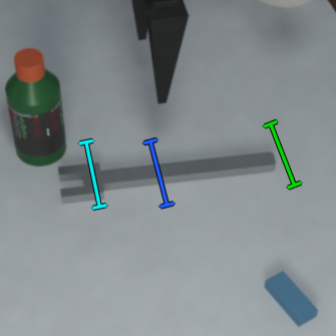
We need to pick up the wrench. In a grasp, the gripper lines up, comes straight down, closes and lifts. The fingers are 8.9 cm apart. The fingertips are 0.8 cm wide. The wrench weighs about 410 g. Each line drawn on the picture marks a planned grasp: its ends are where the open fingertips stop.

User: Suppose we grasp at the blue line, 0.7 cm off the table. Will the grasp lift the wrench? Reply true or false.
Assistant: true
